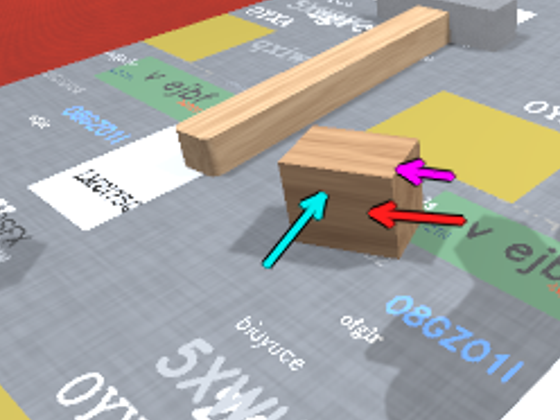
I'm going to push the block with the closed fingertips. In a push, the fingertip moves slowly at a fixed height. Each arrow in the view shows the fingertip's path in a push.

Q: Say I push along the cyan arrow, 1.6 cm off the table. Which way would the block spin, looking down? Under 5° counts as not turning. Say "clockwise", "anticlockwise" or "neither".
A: clockwise
